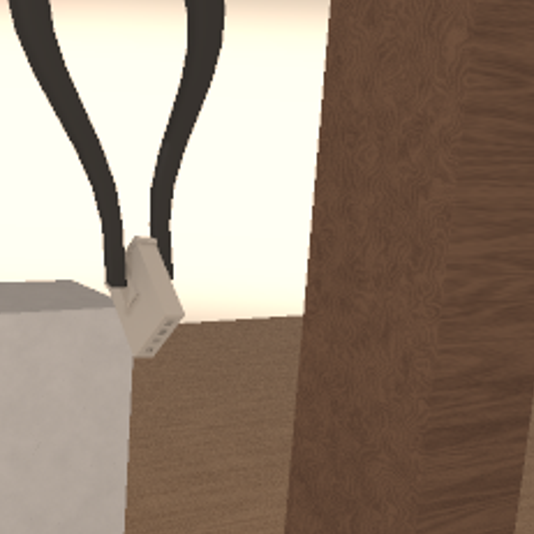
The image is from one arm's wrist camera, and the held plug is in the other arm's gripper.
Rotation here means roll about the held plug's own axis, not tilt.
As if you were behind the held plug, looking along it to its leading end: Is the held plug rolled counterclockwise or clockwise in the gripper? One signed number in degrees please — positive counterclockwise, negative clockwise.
8
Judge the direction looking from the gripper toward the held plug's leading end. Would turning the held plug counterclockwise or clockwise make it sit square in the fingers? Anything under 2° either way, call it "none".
Clockwise
